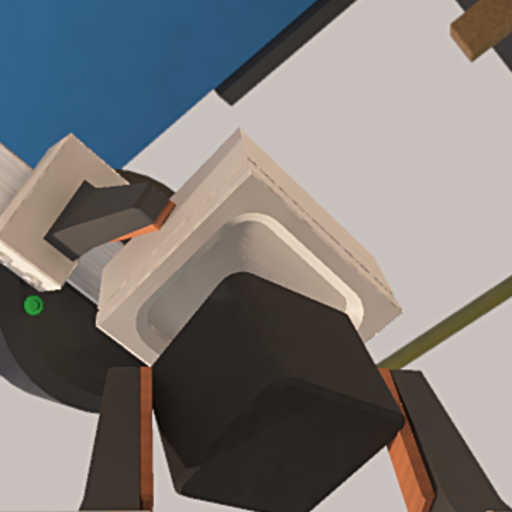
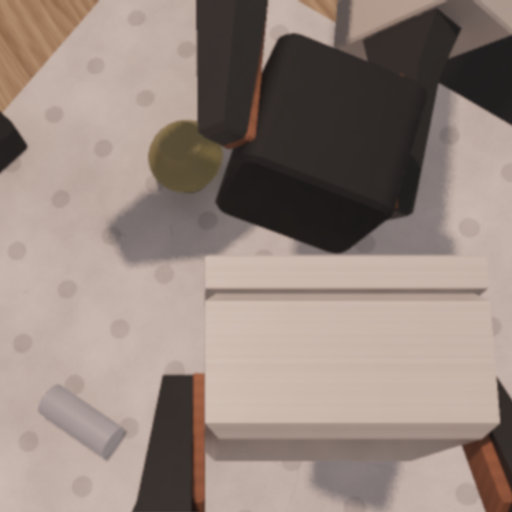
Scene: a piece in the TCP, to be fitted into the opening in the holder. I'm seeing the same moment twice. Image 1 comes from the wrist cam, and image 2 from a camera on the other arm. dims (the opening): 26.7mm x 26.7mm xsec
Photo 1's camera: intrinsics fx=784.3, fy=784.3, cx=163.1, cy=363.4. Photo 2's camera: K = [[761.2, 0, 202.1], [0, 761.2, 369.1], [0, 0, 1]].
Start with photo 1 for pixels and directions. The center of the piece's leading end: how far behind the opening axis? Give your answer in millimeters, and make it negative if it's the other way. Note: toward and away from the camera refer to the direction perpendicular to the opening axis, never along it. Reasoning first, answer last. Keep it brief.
Photo 1: leading end at (246, 347), opening at (249, 319)
Photo 2: leading end at (296, 212), opening at (323, 295)
Let g be the gap along the axis, d the offset away from photo 1's camera, and s the offset to the right in photo 1
s ≈ -1.2 mm
In photo 1 it looks 4.0 mm out along the axis: 0.51 g + 0.86 d + 0.01 s = 4.0
In photo 2 it looks 13.4 mm out along the axis: 0.96 g + 0.13 d - 0.26 s = 13.4
Solving: g = 14.1 mm, d = -3.7 mm
Final answer: -3.7
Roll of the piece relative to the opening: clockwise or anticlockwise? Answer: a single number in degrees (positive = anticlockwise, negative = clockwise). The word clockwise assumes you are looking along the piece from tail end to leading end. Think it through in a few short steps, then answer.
Across its leading end, its midline runs from (202, 396) to (294, 293)
Matched to the opening, that would run from (193, 392) to (304, 298)
So it's rolled about 10° anticlockwise
Final answer: 10
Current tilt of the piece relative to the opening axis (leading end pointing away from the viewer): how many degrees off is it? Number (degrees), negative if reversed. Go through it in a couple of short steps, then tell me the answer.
Leading end at (246, 347)
20 mm back along its center line: (288, 451)
If it were straight, that would be at (261, 428)
The difference has a component of 31.6 px away from the viewer
At about 5.92 px/mm, that's 31.6 / 5.92 = 5.3 mm
Its tail end leans asin(5.3 / 20) = 15° that way, so its leading end points toward the viewer
Final answer: -15
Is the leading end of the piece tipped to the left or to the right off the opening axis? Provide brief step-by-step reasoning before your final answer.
Leading end at (246, 347)
20 mm back along its center line: (288, 451)
If it were straight, that would be at (261, 428)
The difference has a component of 22.9 px to the right
At about 7.65 px/mm, that's 22.9 / 7.65 = 3.0 mm
Its tail end leans asin(3.0 / 20) = 9° that way, so its leading end points to the left
Final answer: Left
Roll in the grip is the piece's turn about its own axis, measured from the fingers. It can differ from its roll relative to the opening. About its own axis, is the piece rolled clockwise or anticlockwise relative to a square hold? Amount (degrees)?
Clockwise, 32°
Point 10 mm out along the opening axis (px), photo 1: (255, 351)
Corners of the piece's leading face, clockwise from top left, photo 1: (233, 267), (350, 317), (257, 412), (142, 378)
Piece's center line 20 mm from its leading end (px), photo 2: (331, 101)
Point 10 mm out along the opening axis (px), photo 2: (321, 234)
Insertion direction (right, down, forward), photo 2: [0.00, 0.98, -0.20]
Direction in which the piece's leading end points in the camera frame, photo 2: [-0.30, 0.94, -0.16]
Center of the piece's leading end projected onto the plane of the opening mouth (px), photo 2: (298, 297)
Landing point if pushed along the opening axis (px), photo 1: (238, 302)
